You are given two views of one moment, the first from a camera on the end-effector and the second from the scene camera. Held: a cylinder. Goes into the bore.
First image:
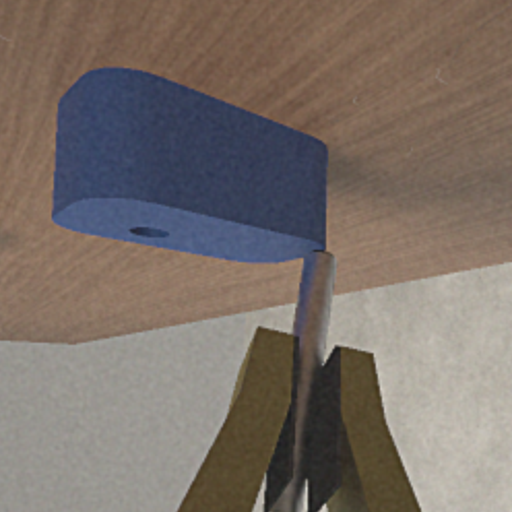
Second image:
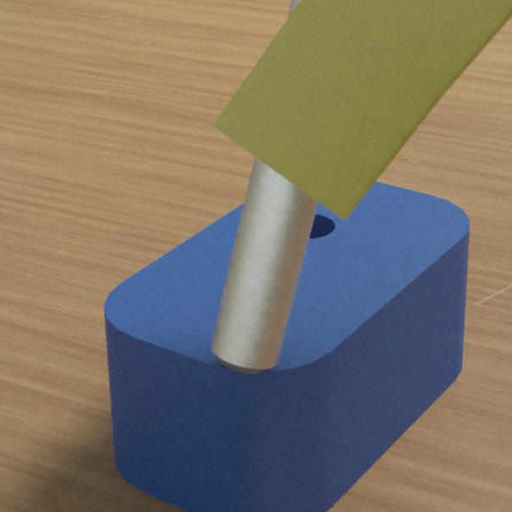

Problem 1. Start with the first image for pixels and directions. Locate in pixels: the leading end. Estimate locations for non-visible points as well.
(321, 255)

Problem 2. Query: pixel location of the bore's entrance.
(149, 232)

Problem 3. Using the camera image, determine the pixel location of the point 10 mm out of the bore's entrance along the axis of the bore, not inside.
(147, 277)

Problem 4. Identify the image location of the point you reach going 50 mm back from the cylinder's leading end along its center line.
(290, 459)

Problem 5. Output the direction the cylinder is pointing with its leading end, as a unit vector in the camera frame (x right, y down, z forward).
[0.13, -0.94, 0.31]

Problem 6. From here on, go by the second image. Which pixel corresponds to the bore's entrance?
(305, 225)

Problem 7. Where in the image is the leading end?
(242, 362)

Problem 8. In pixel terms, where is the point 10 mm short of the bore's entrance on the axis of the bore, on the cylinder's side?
(305, 163)

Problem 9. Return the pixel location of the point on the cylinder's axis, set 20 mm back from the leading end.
(279, 208)

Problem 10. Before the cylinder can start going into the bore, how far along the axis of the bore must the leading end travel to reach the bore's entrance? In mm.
1.0 mm

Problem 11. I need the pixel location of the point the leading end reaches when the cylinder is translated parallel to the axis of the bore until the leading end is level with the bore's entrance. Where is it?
(242, 369)

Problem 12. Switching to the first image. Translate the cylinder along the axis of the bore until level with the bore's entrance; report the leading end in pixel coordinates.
(321, 251)

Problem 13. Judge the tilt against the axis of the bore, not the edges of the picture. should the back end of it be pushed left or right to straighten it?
right

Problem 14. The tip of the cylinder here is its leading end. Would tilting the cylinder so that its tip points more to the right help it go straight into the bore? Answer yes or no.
no

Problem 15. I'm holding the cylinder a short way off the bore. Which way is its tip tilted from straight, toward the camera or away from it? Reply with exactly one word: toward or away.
away

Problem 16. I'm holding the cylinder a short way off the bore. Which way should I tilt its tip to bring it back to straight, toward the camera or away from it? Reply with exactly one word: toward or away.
toward

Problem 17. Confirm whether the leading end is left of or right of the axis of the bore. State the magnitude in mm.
Right, 39.5 mm

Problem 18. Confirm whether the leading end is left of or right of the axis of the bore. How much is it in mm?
Right, 39.5 mm

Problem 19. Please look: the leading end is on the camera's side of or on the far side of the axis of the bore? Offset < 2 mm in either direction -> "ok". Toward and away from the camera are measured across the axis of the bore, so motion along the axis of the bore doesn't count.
Far side

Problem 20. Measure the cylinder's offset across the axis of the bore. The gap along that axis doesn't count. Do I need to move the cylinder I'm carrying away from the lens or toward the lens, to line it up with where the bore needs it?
I need to move it toward the lens.

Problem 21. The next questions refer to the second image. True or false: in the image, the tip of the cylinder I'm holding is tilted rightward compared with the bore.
False

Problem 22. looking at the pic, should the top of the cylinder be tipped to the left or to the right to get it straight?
left
